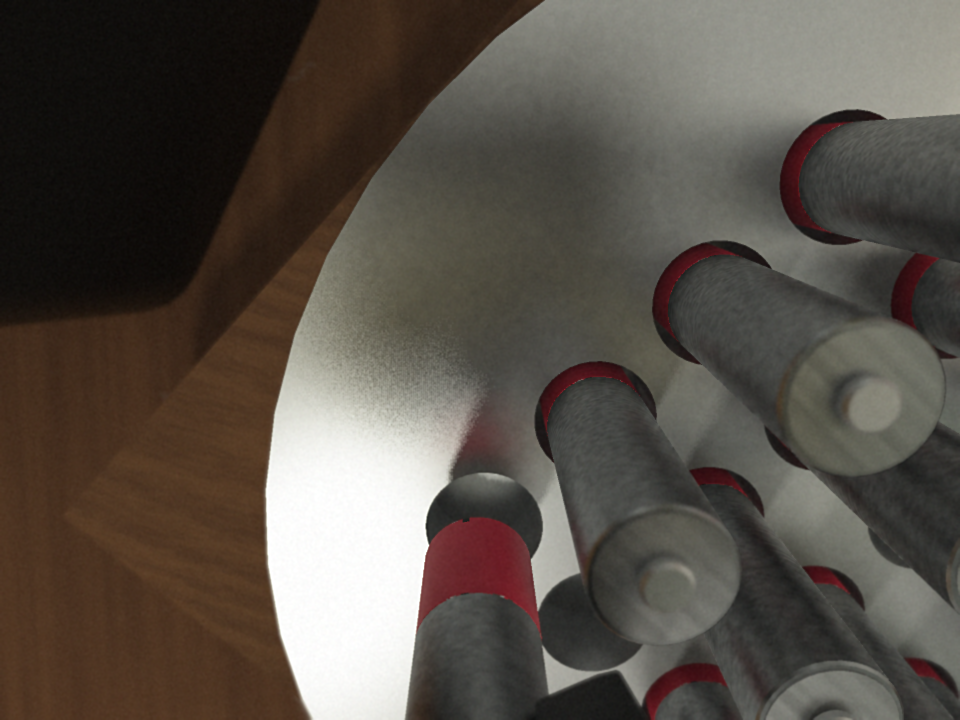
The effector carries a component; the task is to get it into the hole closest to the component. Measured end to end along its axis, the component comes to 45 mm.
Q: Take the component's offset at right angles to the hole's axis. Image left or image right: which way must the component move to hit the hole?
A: Image right

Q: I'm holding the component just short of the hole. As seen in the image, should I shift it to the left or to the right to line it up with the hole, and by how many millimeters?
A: To the right, 1 mm

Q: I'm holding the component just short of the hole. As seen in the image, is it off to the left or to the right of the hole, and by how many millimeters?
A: To the left, 1 mm
